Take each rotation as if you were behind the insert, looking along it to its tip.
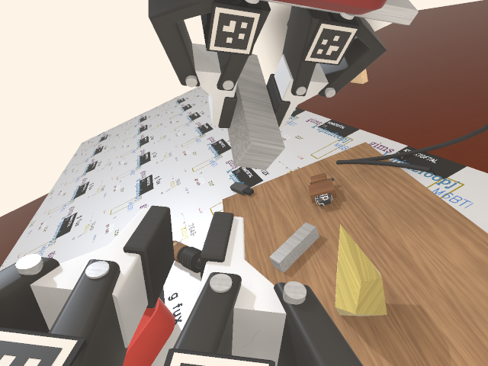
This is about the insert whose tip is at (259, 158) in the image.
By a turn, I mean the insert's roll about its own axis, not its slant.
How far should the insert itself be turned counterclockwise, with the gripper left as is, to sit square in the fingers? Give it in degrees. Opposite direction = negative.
-12.5
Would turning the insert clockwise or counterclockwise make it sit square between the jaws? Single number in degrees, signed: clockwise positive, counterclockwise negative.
+12.5
